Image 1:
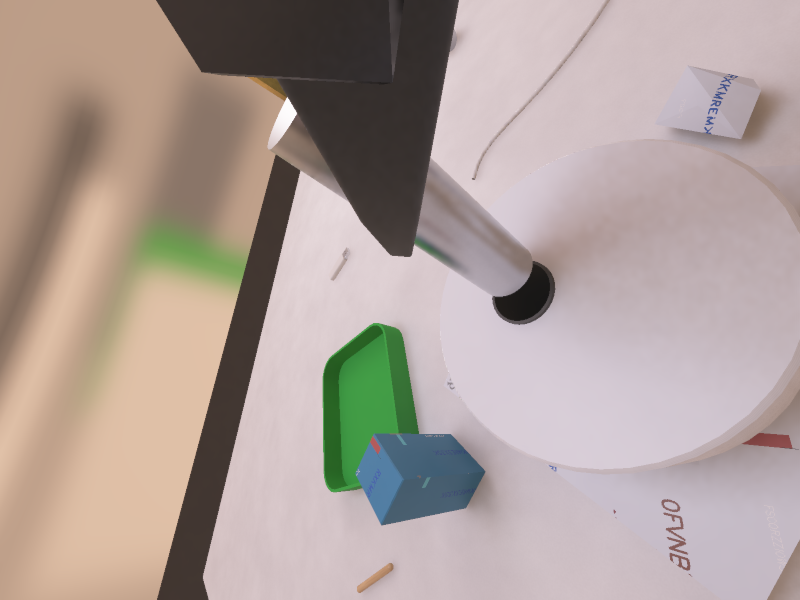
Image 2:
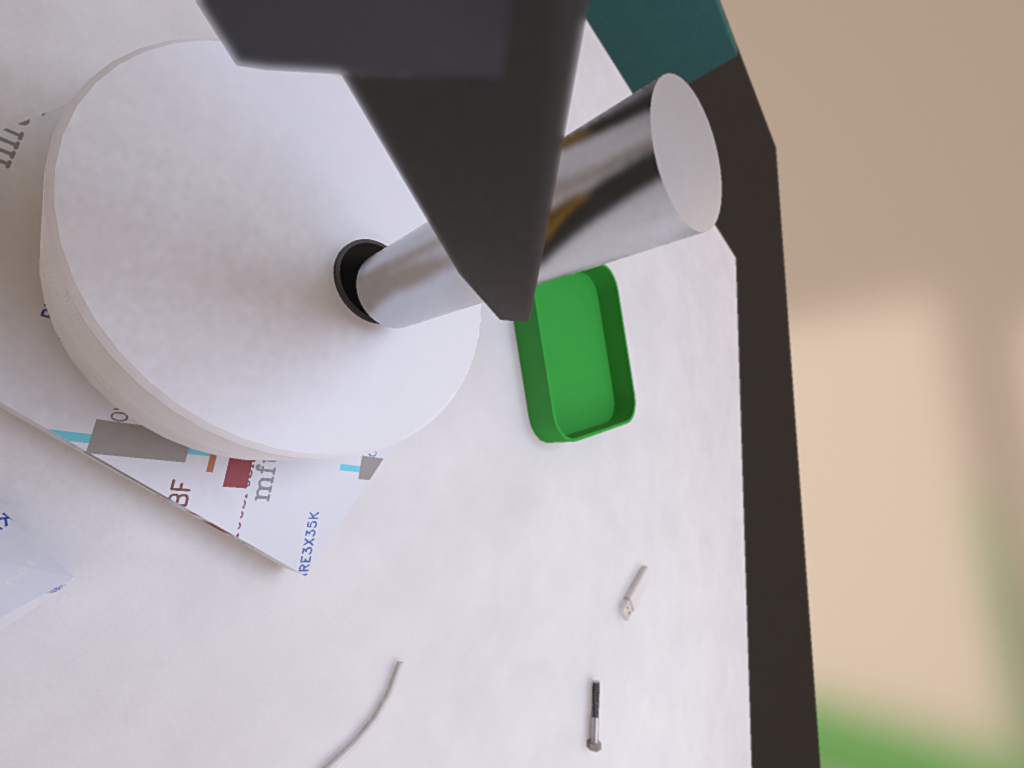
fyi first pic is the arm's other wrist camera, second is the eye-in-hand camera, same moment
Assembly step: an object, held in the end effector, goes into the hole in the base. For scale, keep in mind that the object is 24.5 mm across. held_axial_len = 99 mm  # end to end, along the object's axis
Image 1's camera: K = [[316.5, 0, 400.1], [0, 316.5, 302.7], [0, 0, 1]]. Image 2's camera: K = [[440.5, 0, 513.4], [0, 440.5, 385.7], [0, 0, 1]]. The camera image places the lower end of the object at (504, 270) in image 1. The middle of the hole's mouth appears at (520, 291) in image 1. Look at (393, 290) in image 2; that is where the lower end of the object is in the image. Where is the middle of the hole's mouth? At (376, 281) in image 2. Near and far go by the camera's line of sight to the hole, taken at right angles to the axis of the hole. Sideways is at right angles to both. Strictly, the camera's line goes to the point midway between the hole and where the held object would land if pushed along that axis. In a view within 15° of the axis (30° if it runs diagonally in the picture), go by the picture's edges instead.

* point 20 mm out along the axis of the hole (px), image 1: (493, 278)
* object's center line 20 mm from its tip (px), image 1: (478, 249)
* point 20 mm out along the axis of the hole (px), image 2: (410, 263)
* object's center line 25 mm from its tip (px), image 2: (435, 271)
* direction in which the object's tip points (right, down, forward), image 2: [-0.68, 0.06, 0.73]
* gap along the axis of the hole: 11.1 mm
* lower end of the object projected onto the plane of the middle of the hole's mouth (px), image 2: (375, 299)
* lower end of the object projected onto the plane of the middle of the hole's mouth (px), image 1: (518, 277)

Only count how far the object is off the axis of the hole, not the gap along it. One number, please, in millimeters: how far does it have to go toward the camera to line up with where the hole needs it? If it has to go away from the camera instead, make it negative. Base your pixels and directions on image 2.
-4.5 mm

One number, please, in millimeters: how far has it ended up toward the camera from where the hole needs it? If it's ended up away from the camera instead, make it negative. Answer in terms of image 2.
+4.5 mm

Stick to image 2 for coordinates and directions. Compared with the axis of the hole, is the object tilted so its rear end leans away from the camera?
no

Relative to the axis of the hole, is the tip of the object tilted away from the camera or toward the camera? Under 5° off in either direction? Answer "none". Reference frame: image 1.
none

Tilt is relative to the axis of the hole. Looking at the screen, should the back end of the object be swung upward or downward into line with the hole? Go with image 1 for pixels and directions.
downward

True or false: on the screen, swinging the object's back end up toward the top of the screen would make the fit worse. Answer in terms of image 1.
True
